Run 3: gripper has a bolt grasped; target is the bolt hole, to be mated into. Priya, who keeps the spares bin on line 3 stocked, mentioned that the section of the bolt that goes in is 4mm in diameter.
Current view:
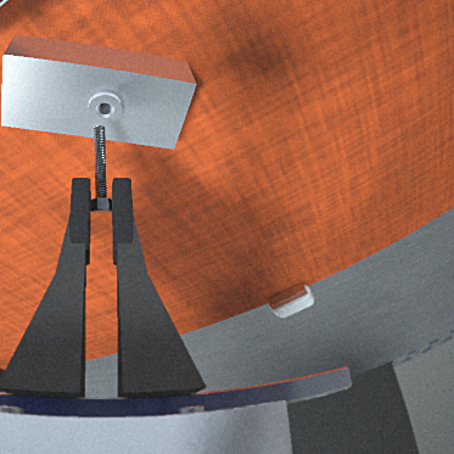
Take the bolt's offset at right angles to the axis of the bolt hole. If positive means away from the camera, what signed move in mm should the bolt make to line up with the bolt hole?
+0.9 mm
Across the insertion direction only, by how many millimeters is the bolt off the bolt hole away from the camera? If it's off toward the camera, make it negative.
-0.9 mm
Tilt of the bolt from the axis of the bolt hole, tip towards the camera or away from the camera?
towards
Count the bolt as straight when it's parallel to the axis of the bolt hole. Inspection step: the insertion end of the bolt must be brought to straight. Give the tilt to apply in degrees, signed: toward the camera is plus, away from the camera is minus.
-32.5°
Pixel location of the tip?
(99, 127)
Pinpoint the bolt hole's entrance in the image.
(104, 110)
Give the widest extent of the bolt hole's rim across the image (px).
14 px
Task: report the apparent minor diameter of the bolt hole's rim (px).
12 px
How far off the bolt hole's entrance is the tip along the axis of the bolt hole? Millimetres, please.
12.5 mm
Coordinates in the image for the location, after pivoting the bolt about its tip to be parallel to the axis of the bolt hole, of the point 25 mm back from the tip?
(99, 176)
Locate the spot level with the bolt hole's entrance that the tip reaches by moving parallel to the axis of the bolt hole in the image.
(99, 108)
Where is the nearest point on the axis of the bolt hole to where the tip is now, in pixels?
(105, 129)
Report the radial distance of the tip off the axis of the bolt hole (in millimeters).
2.1 mm
